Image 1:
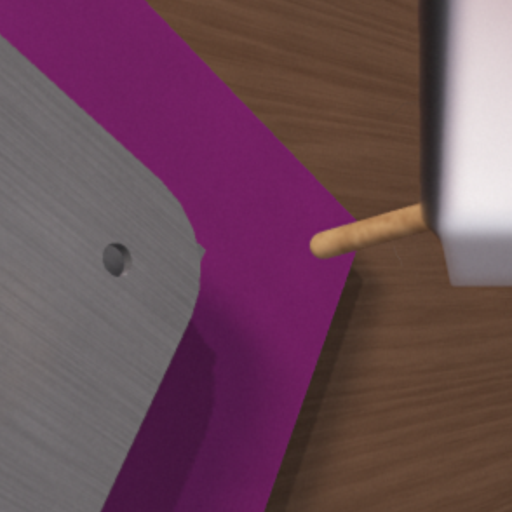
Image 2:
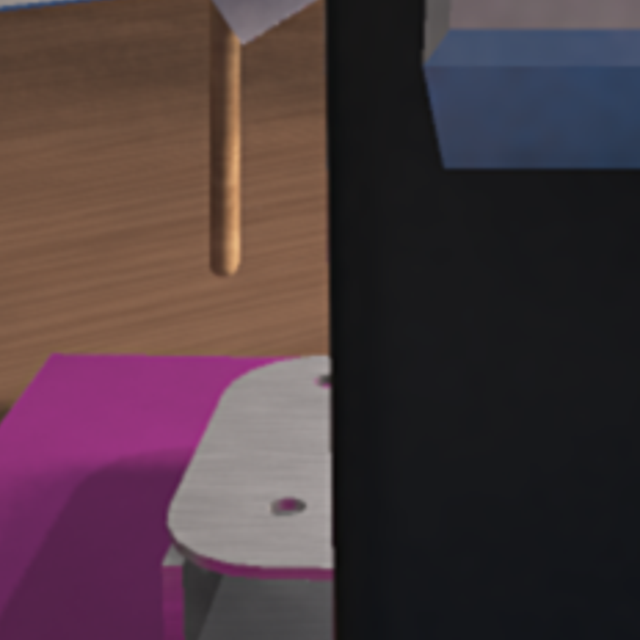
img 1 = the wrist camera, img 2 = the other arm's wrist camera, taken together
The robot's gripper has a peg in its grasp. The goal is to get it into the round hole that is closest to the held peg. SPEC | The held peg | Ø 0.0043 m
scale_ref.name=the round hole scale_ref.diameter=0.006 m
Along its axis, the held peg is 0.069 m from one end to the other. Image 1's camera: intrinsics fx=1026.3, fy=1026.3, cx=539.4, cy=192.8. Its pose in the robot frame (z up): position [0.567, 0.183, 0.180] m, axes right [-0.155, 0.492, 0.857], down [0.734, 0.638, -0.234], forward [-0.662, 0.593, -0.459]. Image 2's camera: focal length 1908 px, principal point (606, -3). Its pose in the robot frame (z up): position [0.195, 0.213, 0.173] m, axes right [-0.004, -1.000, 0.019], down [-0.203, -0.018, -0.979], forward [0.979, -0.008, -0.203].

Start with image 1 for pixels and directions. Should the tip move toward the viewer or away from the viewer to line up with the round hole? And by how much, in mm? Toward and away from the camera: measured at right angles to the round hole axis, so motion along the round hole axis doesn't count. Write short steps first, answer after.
Image 1: tip at (314, 248), round hole at (117, 259)
Image 2: tip at (223, 276), round hole at (286, 507)
Let g be the gap along the axis, d the offset away from image 1's camera, and s the offset downward in image 1
s ≈ 7.3 mm
In image 1 it looks 28.1 mm out along the axis: 0.65 g + 0.76 d - 0.02 s = 28.1
In image 2 it looks 34.4 mm out along the axis: 0.89 g - 0.29 d + 0.34 s = 34.4
Solving: g = 37.5 mm, d = 5.1 mm
Final answer: toward, 5.1 mm
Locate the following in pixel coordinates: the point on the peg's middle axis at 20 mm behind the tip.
(411, 220)
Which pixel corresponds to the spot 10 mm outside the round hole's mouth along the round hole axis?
(157, 247)
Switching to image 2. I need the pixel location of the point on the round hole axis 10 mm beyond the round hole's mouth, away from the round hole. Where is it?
(285, 447)
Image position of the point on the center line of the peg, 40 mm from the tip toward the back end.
(224, 18)
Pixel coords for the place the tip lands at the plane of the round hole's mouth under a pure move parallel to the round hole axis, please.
(228, 504)
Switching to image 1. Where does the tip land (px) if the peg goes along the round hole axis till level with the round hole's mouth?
(154, 292)
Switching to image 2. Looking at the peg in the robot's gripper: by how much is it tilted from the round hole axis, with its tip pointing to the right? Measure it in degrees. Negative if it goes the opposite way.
-1
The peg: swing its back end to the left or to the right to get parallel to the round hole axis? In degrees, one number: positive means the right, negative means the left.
-1
